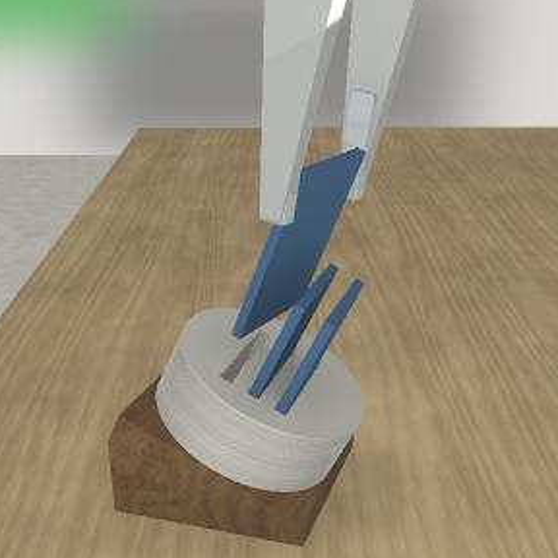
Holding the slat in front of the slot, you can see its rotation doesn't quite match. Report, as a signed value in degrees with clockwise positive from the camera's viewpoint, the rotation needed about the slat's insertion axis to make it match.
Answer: -12 degrees

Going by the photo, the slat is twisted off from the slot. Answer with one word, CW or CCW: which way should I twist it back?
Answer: CCW

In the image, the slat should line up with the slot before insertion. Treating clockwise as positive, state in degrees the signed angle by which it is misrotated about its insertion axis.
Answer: +12°

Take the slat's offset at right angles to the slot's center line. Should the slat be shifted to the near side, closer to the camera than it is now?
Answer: Yes

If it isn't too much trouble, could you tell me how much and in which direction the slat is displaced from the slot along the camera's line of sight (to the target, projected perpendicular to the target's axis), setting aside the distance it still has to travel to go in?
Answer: 8.5 mm away from the camera

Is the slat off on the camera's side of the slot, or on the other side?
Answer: the other side

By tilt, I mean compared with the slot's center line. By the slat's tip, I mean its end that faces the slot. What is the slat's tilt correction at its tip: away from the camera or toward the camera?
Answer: The tip needs 4° toward the camera.

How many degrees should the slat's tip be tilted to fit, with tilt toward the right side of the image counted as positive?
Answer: -5°

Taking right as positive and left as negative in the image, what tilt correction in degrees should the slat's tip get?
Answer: -5°
